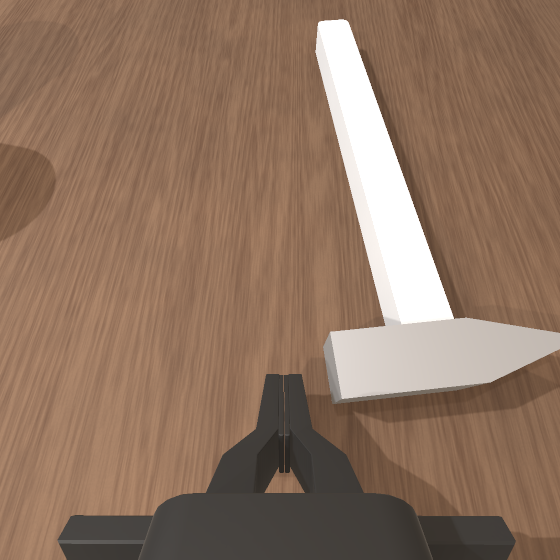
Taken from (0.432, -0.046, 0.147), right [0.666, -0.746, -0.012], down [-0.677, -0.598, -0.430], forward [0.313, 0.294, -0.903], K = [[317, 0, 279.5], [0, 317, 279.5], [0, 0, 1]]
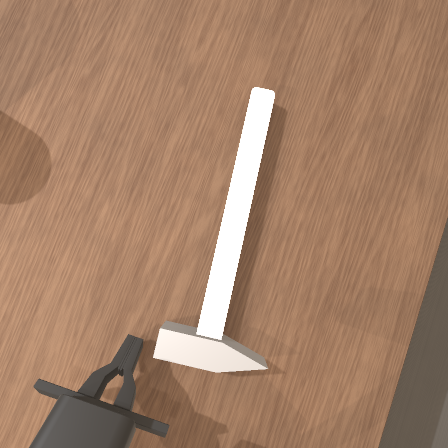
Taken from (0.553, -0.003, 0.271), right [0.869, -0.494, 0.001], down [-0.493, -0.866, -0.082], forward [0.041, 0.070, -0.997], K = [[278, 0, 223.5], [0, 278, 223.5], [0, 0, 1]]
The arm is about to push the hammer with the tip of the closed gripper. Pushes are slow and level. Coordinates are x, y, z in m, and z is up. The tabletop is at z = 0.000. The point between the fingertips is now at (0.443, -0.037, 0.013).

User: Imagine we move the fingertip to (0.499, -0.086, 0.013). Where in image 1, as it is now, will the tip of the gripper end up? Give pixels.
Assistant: (462, 368)

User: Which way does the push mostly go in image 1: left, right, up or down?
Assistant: right

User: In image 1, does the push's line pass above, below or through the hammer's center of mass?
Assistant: Below it

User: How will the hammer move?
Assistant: It slides, and turns counterclockwise by about 30° (seen from above).
